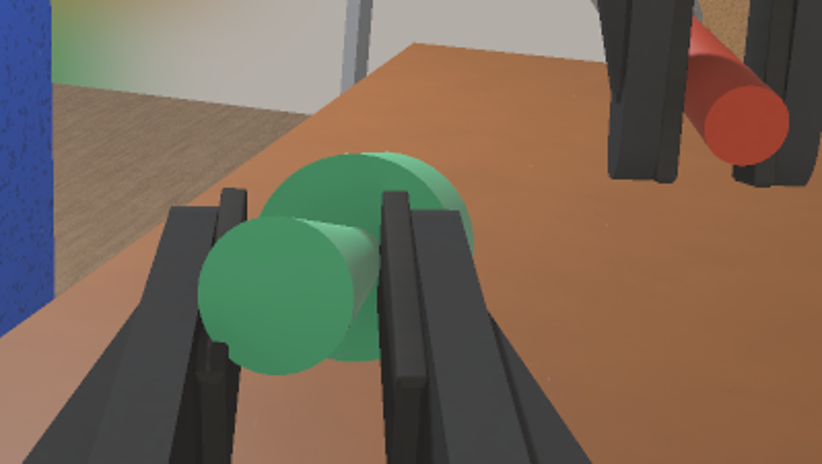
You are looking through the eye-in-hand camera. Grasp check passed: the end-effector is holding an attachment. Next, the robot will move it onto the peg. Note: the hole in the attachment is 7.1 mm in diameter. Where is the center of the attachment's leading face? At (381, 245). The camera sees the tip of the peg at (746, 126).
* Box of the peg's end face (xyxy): [704, 86, 789, 165]
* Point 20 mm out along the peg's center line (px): (803, 191)
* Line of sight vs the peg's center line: 17.3 degrees
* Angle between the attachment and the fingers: 25.9 degrees
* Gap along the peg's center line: 2.9 mm
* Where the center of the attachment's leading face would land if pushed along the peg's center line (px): (382, 235)
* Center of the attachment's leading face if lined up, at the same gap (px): (753, 134)
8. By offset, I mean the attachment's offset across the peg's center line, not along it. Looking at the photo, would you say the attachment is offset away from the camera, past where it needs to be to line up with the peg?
Yes
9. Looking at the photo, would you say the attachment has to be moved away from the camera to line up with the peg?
No
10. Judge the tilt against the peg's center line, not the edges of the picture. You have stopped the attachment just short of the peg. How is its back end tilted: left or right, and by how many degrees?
Left, 2.2°
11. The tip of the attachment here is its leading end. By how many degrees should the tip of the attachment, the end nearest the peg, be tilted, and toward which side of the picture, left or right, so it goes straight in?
2.2° to the left
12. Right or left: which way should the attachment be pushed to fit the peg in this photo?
It should be pushed to the right.
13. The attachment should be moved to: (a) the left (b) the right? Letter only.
b
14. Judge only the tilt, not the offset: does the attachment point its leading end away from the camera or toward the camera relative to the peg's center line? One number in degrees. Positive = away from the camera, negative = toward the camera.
14.6
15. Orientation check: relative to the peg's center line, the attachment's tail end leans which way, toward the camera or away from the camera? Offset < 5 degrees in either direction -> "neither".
Toward
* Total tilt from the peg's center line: 14.7 degrees
